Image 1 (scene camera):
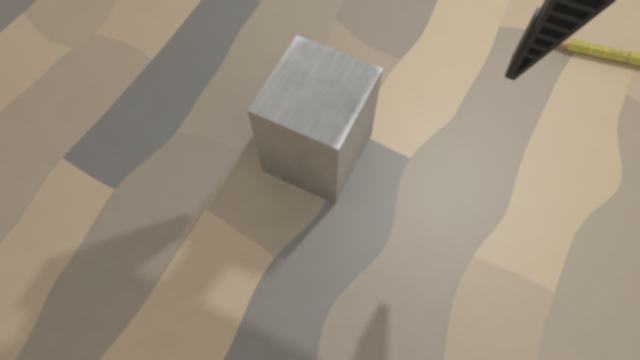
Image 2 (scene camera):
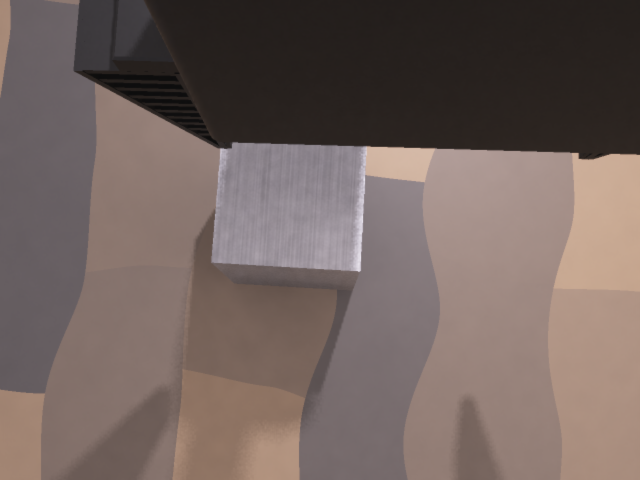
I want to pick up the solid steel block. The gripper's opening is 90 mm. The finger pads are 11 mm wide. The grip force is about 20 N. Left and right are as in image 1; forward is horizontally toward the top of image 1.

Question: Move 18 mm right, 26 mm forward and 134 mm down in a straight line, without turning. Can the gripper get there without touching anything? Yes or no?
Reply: No
